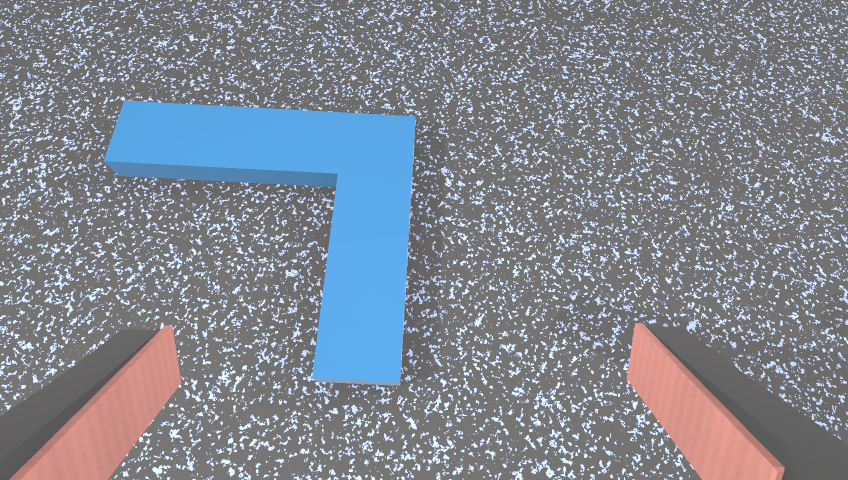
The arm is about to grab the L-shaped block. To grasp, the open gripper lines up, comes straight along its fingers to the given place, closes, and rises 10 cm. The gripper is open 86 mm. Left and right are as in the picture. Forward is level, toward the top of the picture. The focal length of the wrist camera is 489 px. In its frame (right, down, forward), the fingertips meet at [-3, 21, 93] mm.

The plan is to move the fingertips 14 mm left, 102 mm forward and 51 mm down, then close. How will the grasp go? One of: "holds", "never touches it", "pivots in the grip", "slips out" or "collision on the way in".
never touches it
